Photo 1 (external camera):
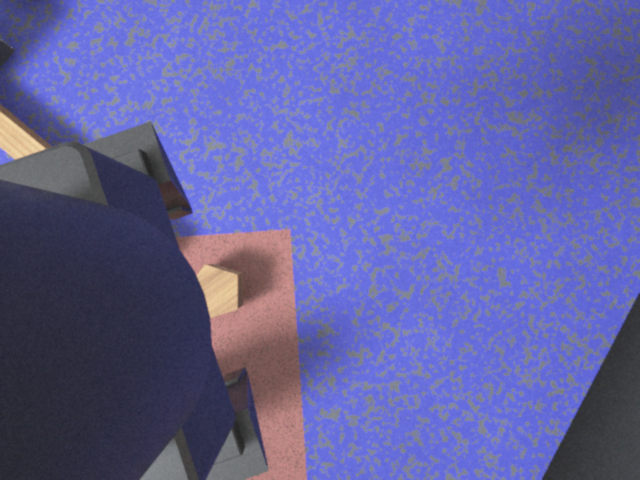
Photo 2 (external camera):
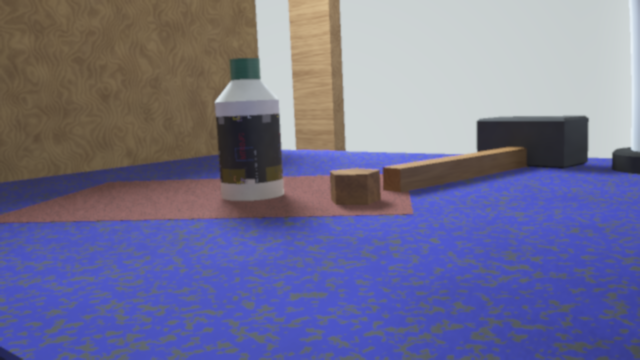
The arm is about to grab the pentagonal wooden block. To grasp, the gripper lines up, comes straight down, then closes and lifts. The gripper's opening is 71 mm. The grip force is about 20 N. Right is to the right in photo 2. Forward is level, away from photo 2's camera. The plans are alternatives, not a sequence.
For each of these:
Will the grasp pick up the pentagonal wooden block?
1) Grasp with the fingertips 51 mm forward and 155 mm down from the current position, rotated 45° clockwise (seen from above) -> Yes.
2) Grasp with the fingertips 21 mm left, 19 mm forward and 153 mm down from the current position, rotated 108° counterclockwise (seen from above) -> No.
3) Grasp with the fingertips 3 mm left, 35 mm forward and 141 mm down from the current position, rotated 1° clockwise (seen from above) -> Yes.
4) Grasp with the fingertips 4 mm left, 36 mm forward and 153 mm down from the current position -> Yes.
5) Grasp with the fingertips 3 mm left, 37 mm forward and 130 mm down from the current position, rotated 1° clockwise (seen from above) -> No.
